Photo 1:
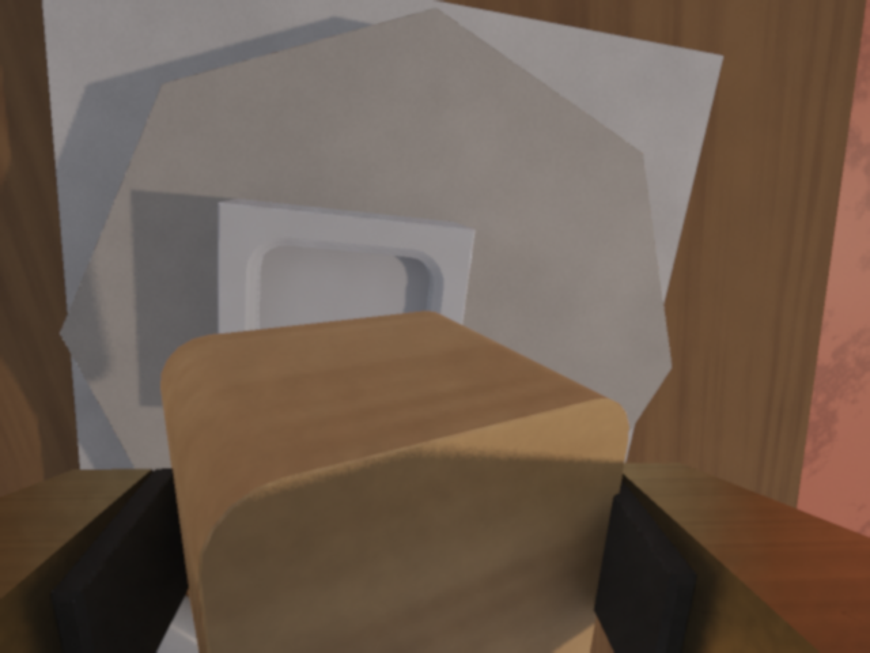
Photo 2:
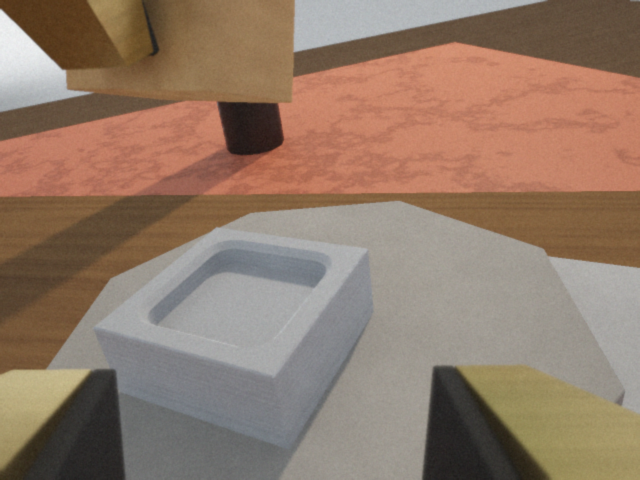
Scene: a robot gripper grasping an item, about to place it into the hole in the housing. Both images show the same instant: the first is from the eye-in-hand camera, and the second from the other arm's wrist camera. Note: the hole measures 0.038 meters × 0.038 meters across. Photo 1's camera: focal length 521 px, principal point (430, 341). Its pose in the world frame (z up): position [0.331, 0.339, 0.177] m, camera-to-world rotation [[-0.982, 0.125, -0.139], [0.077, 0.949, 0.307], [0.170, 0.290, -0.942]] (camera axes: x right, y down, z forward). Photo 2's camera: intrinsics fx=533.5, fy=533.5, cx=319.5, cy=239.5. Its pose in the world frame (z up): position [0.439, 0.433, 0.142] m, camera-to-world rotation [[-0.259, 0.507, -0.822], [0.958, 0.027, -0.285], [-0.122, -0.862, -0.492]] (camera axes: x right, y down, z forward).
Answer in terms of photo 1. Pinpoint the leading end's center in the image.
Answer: (330, 456)
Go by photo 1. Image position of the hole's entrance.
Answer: (344, 338)
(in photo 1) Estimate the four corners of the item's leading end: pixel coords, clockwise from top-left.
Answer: (153, 340), (457, 306), (443, 531), (191, 619)
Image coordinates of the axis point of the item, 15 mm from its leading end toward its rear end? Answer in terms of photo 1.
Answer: (378, 524)
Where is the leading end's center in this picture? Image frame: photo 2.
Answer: (187, 96)
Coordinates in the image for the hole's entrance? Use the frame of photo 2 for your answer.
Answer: (238, 285)
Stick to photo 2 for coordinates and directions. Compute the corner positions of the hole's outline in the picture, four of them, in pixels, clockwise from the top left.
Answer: (135, 314), (221, 240), (332, 258), (261, 346)
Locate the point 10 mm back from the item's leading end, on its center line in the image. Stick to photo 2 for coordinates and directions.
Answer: (187, 47)
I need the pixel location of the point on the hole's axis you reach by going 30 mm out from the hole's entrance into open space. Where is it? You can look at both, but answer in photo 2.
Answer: (213, 181)
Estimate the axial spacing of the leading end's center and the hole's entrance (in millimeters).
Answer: 51.1 mm
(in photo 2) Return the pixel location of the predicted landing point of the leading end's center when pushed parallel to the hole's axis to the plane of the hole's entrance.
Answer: (235, 290)
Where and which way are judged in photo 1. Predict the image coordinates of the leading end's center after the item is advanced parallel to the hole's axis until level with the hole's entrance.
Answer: (332, 341)
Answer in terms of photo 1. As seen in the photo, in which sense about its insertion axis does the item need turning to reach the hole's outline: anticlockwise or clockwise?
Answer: clockwise
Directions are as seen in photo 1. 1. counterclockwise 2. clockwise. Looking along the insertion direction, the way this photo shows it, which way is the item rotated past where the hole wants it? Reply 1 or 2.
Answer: 1
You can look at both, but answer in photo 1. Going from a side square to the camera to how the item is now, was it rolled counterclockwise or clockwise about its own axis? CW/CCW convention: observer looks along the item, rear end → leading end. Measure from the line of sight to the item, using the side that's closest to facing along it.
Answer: clockwise
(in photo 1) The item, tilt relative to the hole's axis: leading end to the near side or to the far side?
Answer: near side
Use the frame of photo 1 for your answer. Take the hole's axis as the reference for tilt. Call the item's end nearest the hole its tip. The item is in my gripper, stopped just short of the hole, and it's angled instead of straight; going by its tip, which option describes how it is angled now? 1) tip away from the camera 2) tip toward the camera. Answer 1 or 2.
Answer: 2
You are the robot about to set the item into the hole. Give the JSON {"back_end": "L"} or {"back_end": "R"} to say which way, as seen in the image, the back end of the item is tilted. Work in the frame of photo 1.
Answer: {"back_end": "R"}
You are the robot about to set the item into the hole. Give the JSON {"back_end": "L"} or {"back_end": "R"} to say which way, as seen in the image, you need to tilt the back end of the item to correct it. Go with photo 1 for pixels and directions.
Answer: {"back_end": "L"}
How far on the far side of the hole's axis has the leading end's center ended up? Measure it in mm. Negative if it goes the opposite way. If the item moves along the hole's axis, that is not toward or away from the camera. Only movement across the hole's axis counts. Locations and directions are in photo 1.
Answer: 0.5
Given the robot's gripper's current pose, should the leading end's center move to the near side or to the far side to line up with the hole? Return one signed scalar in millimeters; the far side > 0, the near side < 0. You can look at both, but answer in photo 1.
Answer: -0.5
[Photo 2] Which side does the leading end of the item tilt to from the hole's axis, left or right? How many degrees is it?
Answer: left, 13°
